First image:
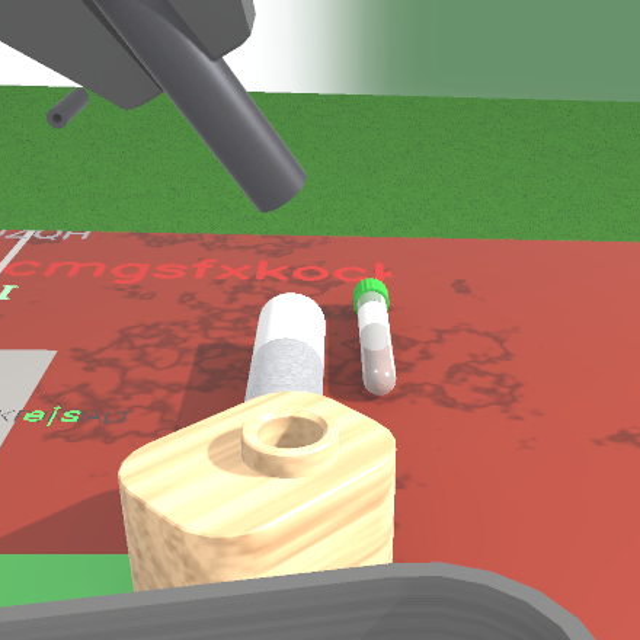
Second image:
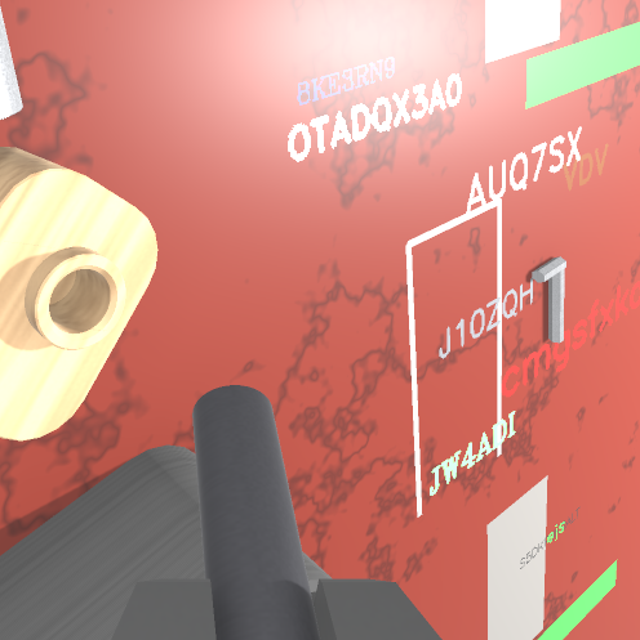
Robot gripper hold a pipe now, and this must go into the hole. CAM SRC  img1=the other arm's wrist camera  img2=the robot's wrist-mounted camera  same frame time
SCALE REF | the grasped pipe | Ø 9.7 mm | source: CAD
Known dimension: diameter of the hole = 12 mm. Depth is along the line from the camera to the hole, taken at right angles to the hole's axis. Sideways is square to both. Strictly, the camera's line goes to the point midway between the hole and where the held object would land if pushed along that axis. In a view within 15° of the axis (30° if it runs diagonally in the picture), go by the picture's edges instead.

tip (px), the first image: [281, 191]
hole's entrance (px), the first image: [289, 428]
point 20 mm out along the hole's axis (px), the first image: [286, 327]
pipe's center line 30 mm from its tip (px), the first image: [158, 29]
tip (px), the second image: [232, 414]
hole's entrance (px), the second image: [82, 303]
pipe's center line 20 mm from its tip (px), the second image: [255, 579]
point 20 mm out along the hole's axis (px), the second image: [140, 347]
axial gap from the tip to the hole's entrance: 43 mm
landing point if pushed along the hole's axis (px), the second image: [79, 297]
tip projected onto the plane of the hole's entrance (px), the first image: [288, 424]

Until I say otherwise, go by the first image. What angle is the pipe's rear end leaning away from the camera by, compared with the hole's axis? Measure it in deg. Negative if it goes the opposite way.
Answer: -11

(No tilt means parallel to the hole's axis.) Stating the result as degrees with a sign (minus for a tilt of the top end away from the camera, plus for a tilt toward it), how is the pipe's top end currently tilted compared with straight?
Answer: +11°

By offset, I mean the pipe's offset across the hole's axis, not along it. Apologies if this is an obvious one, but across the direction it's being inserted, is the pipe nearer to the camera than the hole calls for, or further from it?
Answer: further

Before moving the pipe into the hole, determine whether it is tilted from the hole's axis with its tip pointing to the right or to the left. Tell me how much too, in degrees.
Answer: right, 33°

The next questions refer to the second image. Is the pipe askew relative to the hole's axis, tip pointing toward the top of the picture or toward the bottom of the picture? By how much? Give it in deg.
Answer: up, 33°

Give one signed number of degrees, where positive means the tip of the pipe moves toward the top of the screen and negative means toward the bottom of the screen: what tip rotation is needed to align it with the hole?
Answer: -33
